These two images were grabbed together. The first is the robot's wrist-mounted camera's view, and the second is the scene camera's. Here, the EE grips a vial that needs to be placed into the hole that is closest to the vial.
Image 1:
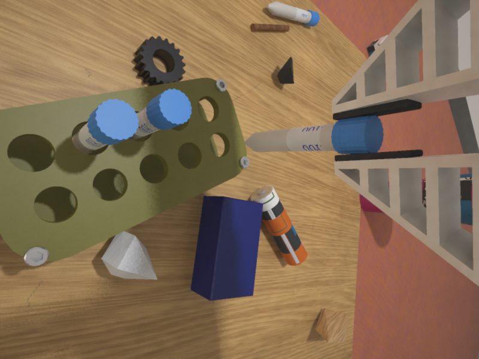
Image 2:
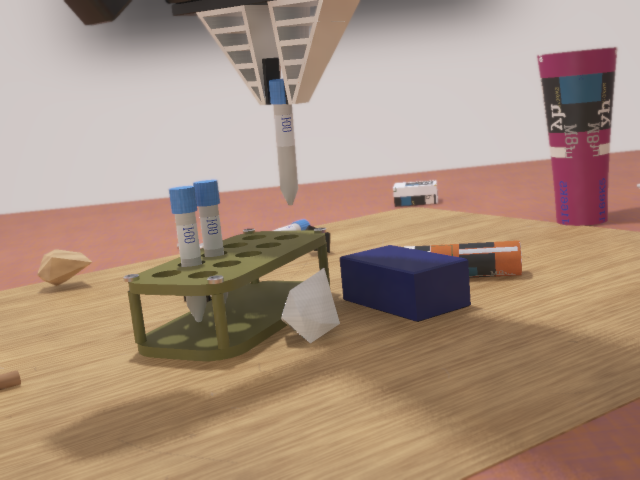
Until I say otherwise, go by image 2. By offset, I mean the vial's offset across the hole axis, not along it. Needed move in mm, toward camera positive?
2.2 mm
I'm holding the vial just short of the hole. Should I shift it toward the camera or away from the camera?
I should shift it toward the camera.
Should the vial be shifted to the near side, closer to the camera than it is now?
Yes
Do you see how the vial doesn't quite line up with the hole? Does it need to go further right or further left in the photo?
It needs to go further left.
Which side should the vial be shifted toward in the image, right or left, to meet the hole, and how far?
Left, 3.9 mm
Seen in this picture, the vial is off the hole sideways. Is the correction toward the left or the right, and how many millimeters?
Toward the left, 3.9 mm
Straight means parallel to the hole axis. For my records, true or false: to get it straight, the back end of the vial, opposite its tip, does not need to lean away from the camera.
False
